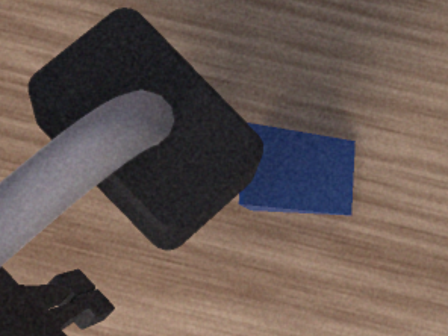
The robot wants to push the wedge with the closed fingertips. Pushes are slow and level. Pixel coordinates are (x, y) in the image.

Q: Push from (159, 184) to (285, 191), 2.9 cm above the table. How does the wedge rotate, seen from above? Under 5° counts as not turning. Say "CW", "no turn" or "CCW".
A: CCW
